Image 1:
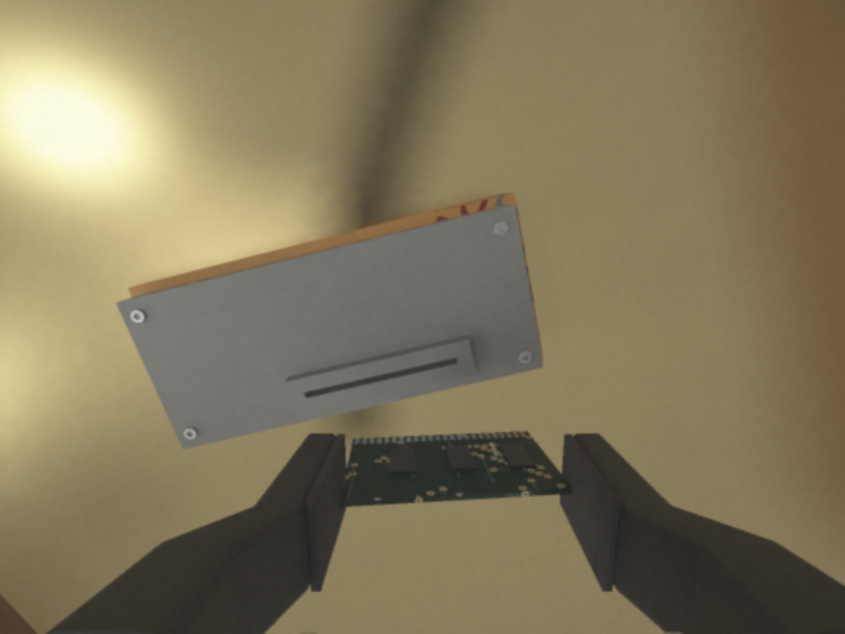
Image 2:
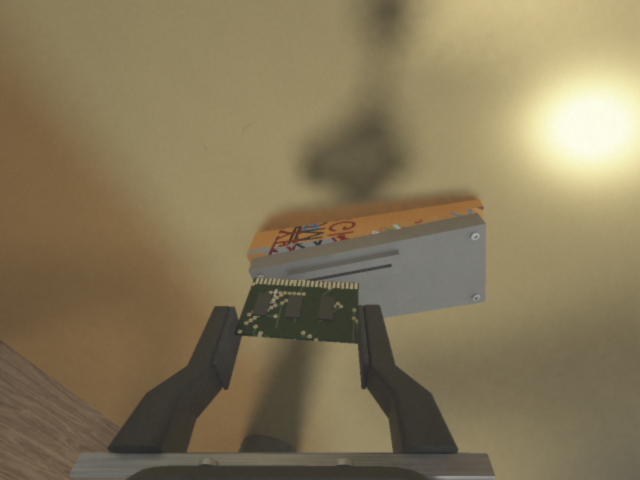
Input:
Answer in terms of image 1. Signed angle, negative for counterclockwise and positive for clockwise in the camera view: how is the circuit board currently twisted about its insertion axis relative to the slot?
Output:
13.5°
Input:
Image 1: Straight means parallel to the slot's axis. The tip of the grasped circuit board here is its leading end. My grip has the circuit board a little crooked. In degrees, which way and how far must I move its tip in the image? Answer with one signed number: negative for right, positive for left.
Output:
-3.6°
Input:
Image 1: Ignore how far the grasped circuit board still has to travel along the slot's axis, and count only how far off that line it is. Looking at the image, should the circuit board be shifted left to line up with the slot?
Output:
Yes
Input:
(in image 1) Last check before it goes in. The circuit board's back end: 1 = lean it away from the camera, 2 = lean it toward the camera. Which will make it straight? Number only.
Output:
1
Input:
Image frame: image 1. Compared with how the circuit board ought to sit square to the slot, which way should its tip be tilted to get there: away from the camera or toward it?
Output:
Toward it
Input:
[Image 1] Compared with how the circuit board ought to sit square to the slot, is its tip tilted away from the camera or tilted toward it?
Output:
Away from the camera
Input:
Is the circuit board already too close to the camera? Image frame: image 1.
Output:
No
